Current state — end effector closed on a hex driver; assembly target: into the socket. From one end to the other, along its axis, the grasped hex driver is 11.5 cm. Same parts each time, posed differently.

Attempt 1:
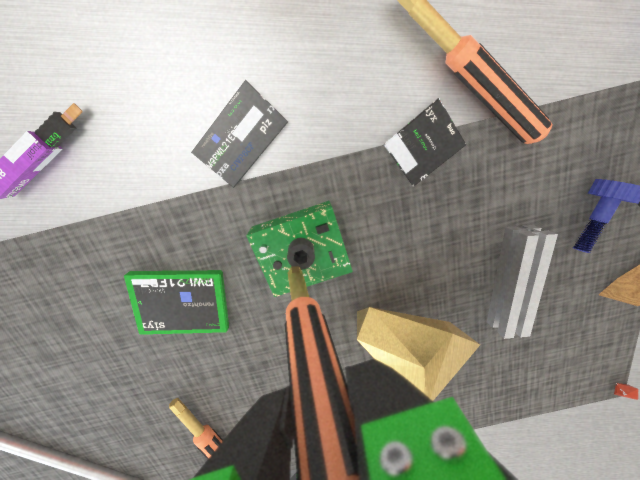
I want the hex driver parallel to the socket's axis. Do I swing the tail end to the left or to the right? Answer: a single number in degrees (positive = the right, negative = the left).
-6
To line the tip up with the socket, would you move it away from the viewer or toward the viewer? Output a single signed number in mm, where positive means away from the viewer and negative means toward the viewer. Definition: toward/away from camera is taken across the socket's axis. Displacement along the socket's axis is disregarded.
-9
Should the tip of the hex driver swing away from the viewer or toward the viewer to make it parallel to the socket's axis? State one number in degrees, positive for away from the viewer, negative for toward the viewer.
-2
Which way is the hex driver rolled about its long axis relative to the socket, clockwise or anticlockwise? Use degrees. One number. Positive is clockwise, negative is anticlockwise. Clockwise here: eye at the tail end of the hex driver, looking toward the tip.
18
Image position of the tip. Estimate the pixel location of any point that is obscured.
(294, 271)
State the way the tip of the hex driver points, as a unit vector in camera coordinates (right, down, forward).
[-0.17, -0.31, 0.94]
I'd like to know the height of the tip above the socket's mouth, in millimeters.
1

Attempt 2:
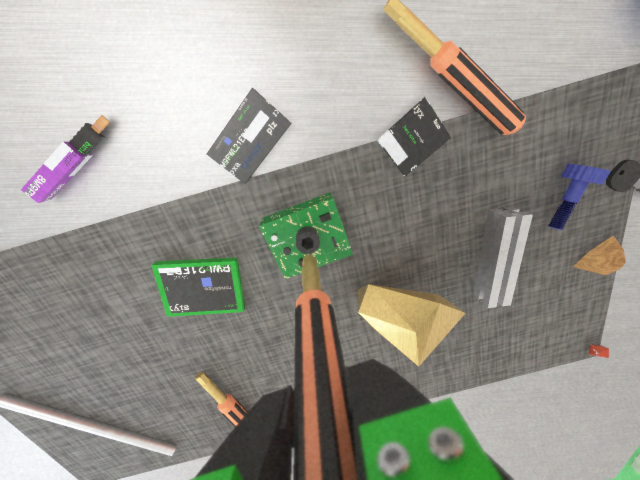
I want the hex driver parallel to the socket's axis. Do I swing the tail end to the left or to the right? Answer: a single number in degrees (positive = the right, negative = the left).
0
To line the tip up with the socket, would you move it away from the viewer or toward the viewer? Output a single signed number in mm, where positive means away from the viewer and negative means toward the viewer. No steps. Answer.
0
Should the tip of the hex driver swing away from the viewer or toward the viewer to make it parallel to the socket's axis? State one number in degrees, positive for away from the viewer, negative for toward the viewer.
0
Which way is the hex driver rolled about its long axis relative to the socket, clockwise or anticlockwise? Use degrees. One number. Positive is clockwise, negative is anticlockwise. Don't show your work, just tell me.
0
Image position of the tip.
(309, 260)
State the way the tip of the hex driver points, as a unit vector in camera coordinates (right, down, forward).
[-0.08, -0.39, 0.92]
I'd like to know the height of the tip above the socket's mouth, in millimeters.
25

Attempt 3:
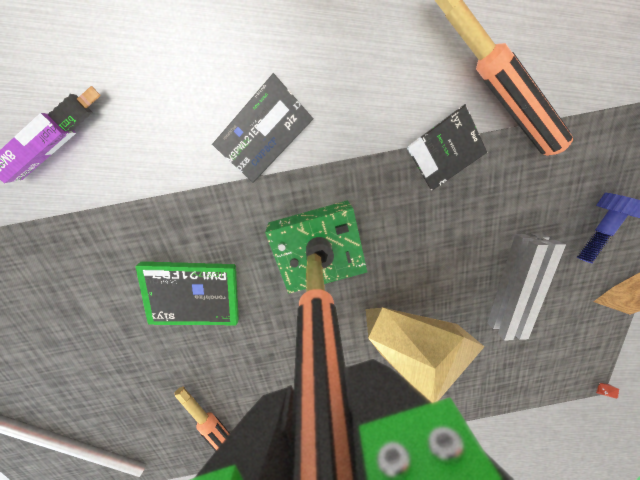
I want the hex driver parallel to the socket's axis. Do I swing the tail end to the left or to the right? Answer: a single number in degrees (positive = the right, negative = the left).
2
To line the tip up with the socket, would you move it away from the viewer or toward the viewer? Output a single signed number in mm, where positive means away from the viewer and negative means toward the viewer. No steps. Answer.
-1
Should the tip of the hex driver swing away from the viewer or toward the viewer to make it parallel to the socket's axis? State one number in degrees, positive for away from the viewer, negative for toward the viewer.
0
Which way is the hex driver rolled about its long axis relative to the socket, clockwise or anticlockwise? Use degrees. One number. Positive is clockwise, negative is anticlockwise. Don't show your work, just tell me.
-9
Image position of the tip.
(313, 259)
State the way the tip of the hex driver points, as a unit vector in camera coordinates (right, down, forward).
[-0.05, -0.40, 0.92]
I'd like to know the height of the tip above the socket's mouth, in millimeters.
0

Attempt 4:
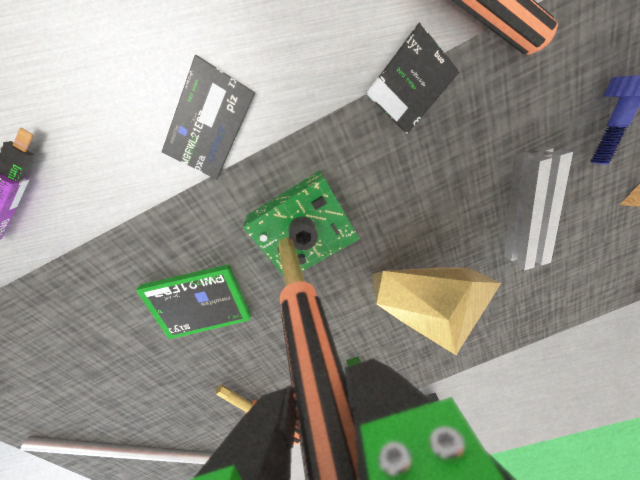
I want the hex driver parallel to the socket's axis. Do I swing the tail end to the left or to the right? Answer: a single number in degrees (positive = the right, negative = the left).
-6
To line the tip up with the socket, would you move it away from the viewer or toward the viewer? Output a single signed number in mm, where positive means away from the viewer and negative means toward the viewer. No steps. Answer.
-2
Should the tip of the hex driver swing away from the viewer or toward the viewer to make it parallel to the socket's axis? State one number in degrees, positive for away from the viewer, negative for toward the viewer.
5
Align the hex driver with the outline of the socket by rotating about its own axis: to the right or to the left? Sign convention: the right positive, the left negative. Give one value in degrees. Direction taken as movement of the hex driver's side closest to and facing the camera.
-10
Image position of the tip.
(285, 243)
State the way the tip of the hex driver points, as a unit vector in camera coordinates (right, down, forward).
[-0.23, -0.52, 0.82]
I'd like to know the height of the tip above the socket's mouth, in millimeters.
1

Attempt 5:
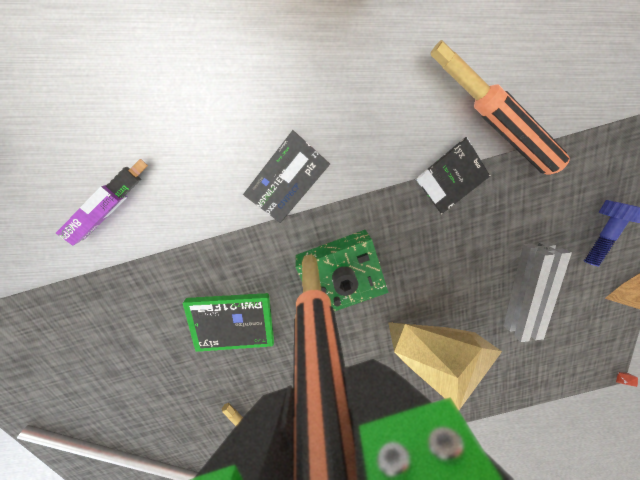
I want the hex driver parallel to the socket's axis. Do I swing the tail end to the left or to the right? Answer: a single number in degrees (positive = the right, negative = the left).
0
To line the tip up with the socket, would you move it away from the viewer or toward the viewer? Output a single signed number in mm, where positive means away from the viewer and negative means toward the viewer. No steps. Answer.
28
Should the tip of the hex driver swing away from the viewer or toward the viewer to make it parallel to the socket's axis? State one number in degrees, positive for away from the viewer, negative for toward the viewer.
0
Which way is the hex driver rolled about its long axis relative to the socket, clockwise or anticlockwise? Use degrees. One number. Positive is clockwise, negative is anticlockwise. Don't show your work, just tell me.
9
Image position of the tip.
(309, 260)
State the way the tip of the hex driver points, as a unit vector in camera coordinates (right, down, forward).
[-0.08, -0.39, 0.92]
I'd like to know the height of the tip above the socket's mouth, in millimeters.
9

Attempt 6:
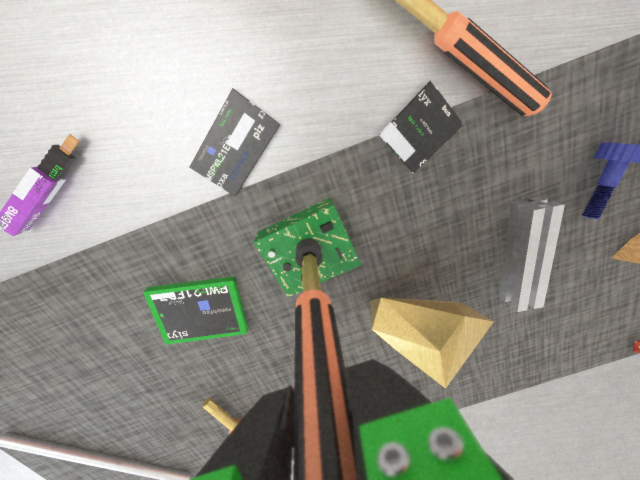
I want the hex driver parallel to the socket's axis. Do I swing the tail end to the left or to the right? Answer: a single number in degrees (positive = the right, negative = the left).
0
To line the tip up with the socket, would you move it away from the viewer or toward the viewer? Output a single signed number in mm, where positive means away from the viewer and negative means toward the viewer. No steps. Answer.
0
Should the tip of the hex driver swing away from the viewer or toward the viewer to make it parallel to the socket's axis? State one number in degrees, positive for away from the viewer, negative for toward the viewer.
0
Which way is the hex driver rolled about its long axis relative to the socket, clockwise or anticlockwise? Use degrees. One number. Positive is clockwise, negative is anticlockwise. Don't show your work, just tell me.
5
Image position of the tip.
(309, 260)
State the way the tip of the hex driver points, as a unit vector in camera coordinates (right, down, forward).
[-0.08, -0.39, 0.92]
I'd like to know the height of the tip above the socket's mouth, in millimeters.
3

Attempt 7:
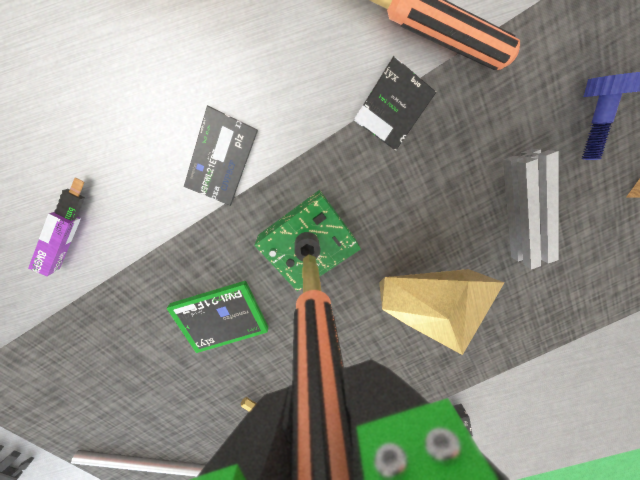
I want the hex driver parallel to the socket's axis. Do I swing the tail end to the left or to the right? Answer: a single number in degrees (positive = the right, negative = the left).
0
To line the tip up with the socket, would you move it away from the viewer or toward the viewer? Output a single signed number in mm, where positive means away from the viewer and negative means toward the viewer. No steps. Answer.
-1
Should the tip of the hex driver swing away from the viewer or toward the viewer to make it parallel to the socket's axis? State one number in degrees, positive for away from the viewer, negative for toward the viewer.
0
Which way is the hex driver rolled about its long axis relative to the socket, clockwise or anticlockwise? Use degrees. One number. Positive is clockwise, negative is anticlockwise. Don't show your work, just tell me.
-1
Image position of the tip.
(309, 260)
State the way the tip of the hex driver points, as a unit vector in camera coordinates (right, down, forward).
[-0.07, -0.39, 0.92]
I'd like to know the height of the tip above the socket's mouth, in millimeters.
11

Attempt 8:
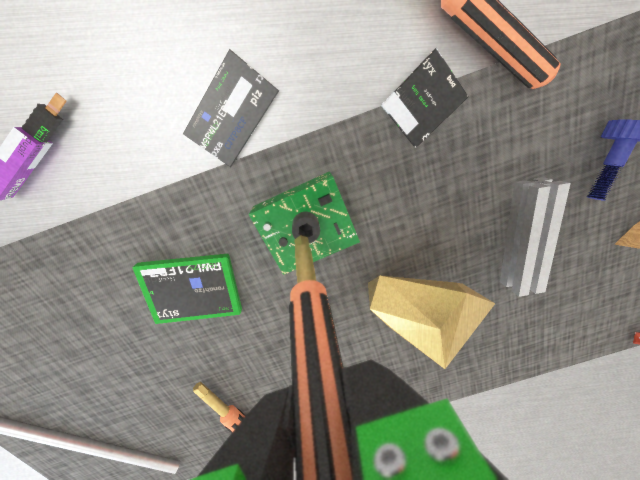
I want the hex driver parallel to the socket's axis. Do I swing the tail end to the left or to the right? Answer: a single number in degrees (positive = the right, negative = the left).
-3
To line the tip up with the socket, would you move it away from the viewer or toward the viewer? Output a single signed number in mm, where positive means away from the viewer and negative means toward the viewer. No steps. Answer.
-4
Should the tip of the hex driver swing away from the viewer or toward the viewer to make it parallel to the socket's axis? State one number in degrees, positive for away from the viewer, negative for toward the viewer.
9
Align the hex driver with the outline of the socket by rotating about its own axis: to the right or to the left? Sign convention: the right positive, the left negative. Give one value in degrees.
14
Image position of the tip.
(301, 241)
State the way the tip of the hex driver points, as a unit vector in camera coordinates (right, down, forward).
[-0.13, -0.53, 0.84]
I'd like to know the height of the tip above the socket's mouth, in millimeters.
5
